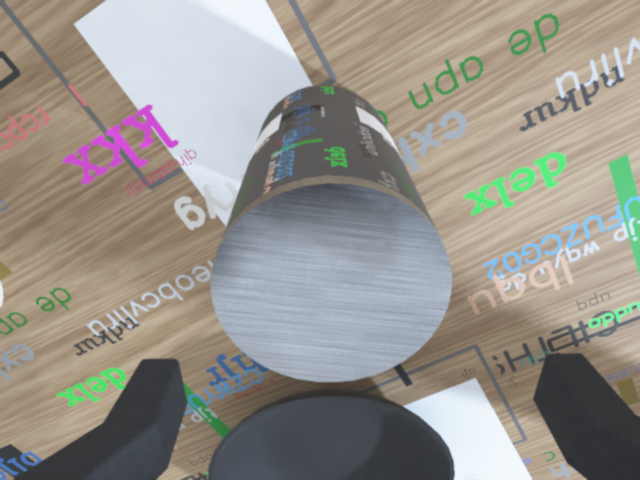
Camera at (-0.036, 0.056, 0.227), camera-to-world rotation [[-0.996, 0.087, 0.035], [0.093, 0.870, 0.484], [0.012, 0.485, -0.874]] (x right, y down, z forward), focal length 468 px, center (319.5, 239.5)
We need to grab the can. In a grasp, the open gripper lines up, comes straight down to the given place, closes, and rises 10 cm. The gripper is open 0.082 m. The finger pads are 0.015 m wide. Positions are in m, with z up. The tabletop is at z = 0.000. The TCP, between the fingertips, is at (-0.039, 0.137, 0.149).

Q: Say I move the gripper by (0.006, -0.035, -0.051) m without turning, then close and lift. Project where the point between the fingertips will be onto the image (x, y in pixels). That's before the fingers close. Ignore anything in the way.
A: (320, 162)

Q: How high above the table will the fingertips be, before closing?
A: 0.098 m

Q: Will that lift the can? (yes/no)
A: no
